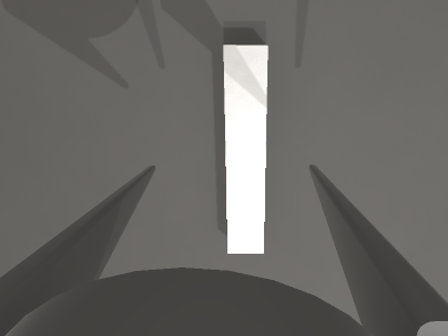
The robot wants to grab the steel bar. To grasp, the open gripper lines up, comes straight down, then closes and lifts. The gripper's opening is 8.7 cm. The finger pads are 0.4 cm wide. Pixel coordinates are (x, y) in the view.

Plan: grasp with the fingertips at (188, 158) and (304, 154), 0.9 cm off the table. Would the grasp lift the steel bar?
Yes
